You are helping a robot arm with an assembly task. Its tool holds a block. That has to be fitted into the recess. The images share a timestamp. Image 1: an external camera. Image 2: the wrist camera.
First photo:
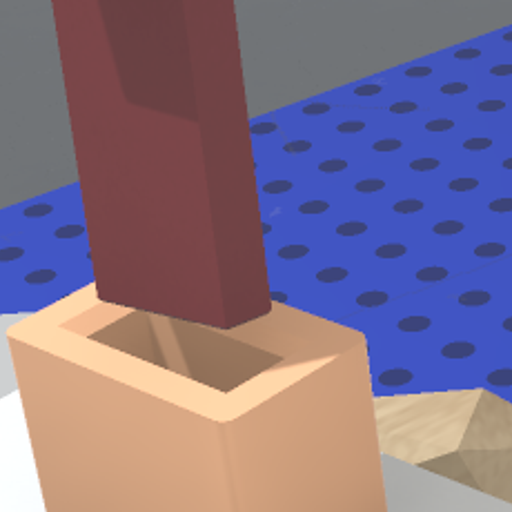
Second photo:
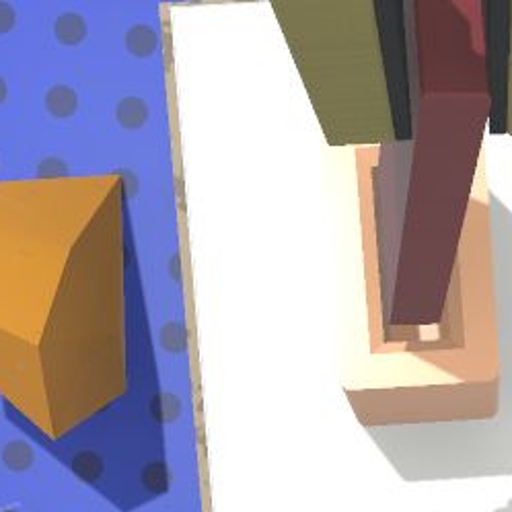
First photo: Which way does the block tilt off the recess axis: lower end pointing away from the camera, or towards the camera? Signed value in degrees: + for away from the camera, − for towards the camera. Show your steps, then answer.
If it were straight, the block would be seen about 63° from end-on
It's seen about 73° from end-on
Its rear end leans 73 - 63 = 10° away from the camera, so its lower end points towards the camera
Answer: -10

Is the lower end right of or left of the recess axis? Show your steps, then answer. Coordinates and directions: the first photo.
Lower end at (183, 307), recess at (182, 334)
Gap along the axis ≈ 3.8 mm
Pushed straight in, it lands at (188, 336)
Its miss has a component of 5.4 px right
Scale that way ≈ 8.77 px/mm
Offset = 5.4 / 8.77 = 0.6 mm
Answer: right

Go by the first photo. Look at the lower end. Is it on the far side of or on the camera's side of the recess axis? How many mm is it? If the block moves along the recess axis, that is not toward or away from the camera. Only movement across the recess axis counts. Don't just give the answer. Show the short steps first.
The first photo: lower end at (183, 307), recess at (182, 334)
The second photo: lower end at (408, 247), recess at (410, 248)
Let g be the gap along the axis, d the offset away from the first photo's camera, and s the offset to the right in the first photo
s ≈ 0.6 mm
In the first photo it looks 2.9 mm out along the axis: 0.89 g + 0.47 d = 2.9
In the second photo it looks -0.2 mm across the axis (right is positive): 0.69 d + 0.72 s = -0.2
Solving: g = 3.7 mm, d = -0.9 mm
Answer: 0.9 mm to the camera's side
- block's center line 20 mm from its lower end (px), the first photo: (159, 135)
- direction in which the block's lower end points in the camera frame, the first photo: [0.08, 0.91, 0.40]
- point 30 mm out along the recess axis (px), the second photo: (396, 166)
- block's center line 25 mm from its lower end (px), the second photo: (422, 155)
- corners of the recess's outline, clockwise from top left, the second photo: (369, 160), (437, 156), (450, 335), (383, 339)
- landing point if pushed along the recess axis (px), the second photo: (410, 256)
